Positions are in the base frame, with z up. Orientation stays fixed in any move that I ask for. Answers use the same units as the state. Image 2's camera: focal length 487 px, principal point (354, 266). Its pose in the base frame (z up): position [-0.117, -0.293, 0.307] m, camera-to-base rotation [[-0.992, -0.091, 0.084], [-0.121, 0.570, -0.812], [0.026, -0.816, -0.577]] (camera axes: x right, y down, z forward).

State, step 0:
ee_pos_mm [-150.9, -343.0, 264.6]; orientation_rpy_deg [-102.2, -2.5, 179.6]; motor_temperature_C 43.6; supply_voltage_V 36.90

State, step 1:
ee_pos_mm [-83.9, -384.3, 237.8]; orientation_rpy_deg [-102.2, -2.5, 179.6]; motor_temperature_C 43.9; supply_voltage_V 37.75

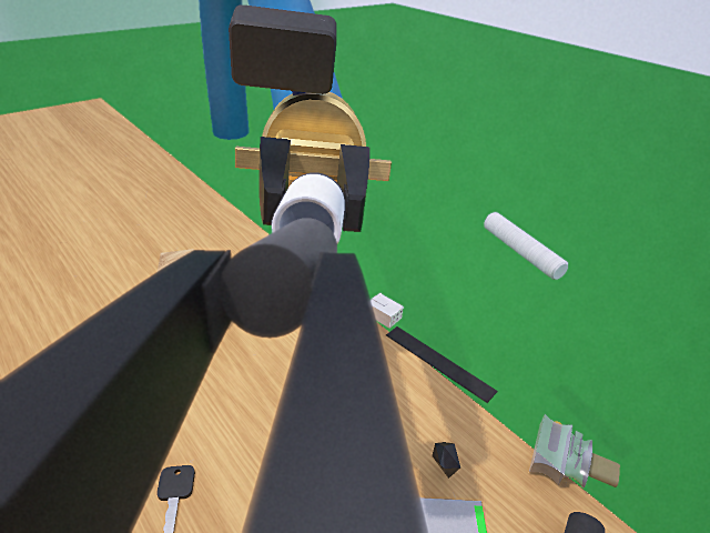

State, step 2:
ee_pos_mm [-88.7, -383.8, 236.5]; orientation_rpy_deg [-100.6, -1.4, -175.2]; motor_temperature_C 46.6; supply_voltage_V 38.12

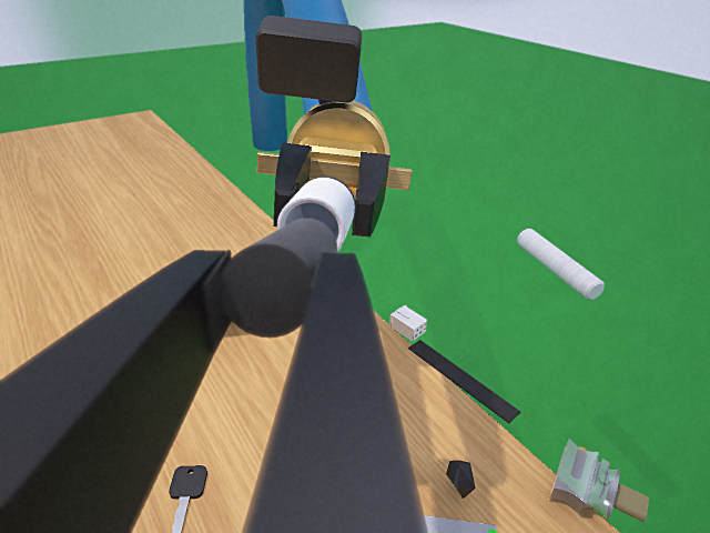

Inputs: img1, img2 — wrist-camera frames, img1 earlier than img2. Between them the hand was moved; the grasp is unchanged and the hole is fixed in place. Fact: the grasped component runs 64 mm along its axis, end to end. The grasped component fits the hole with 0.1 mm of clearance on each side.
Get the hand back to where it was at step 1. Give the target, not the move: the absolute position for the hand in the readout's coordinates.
[-83.9, -384.3, 237.8]
